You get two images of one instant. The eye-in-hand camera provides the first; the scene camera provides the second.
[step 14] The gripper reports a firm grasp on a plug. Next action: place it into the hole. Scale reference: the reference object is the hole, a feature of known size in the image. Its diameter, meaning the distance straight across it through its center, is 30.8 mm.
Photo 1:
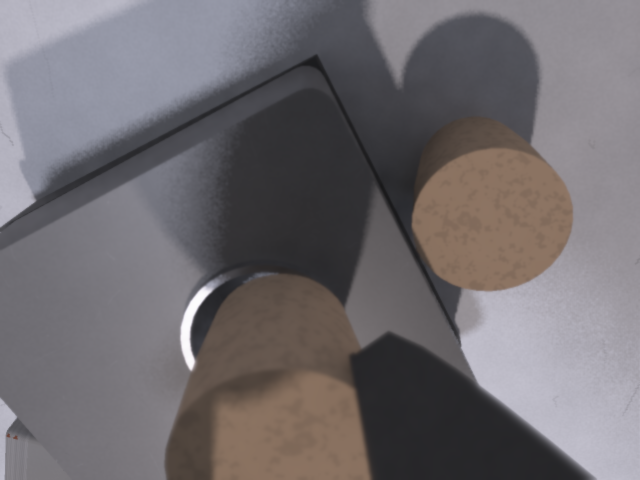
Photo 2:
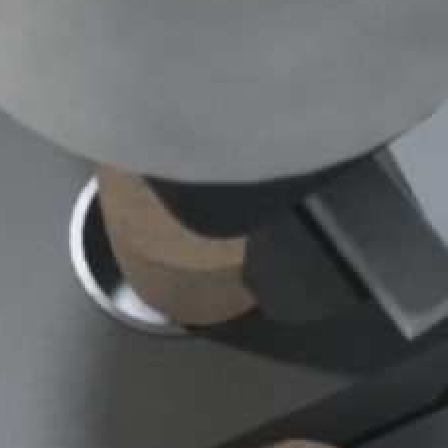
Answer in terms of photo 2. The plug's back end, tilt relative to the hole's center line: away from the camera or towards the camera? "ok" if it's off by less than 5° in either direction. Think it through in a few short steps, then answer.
Leading end at (199, 246)
10 mm back along its center line: (200, 225)
If it were straight, that would be at (200, 224)
The difference has a component of 0.8 px towards the camera
At about 5.85 px/mm, that's 0.8 / 5.85 = 0.1 mm
Its back end leans asin(0.1 / 10) = 1° that way, so its leading end points away from the camera
Answer: ok

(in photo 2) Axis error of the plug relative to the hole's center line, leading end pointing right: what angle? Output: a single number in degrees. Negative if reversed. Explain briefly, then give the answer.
Leading end at (199, 246)
10 mm back along its center line: (200, 225)
If it were straight, that would be at (200, 224)
The difference has a component of 0.6 px left
At about 6.23 px/mm, that's 0.6 / 6.23 = 0.1 mm
Its back end leans asin(0.1 / 10) = 1° that way, so its leading end points right
Answer: 1

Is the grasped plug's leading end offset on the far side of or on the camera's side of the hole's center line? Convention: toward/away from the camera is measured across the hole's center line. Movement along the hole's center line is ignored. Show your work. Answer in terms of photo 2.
Photo 2: leading end at (199, 246), hole at (172, 236)
Photo 1: leading end at (281, 335), hole at (264, 340)
Let g be the gap along the axis, d the offset away from photo 2's camera, and s the offset to the right in photo 2
s ≈ 4.5 mm
In photo 2 it looks -1.4 mm out along the axis: 0.35 g + 0.94 d - 0.02 s = -1.4
In photo 1 it looks -1.1 mm out along the axis: 0.52 g + 0.08 d - 0.85 s = -1.1
Solving: g = 5.8 mm, d = -3.5 mm
Answer: Camera's side

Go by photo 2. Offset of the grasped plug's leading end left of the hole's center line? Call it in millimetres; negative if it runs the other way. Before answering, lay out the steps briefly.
Leading end at (199, 246), hole at (172, 236)
Gap along the axis ≈ 5.9 mm
Pushed straight in, it lands at (198, 258)
Its miss has a component of 26.8 px right
Scale that way ≈ 5.98 px/mm
Offset = 26.8 / 5.98 = 4.5 mm
Answer: -4.5
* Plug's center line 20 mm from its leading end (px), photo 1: (281, 399)
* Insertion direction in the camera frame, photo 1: [-0.04, -0.36, 0.93]
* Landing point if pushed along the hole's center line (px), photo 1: (282, 320)

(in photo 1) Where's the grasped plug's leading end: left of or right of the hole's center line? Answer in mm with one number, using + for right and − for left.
3.3

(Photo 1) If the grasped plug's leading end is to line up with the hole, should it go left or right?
Left
